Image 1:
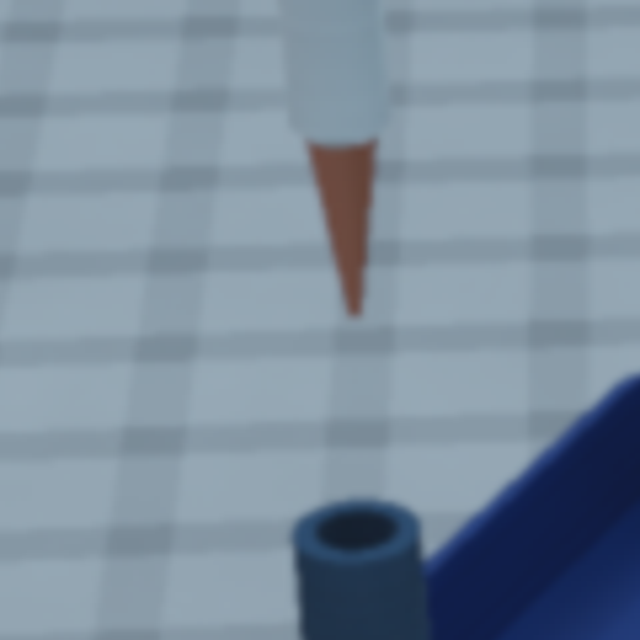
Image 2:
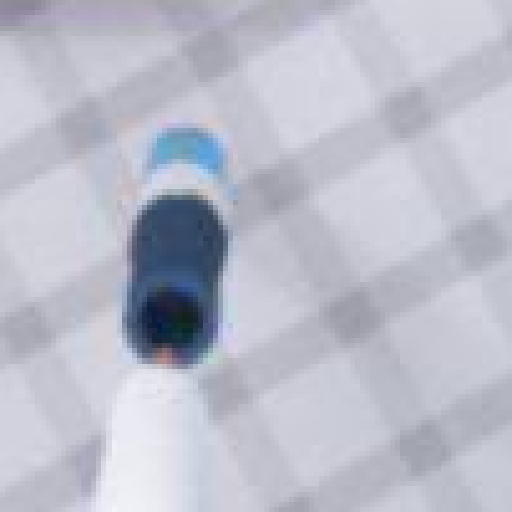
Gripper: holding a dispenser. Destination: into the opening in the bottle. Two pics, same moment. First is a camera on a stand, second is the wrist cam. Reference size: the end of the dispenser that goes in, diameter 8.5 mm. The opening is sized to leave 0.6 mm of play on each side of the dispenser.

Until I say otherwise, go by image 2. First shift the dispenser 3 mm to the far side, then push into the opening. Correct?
Yes. It's already straight, so go ahead.
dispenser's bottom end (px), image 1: x=354, y=314
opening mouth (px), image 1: x=356, y=530
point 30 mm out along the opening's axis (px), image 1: x=338, y=302
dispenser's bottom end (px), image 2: x=166, y=353
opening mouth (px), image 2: x=171, y=320
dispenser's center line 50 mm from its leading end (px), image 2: x=151, y=497
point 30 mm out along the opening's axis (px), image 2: x=164, y=383
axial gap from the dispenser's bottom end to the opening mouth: 27 mm
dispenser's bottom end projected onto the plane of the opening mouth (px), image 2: x=171, y=300
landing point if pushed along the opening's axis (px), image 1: x=370, y=518

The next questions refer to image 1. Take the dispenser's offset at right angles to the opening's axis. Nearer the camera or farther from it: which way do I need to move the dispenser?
Nearer the camera.

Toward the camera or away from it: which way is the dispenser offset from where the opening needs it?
Away
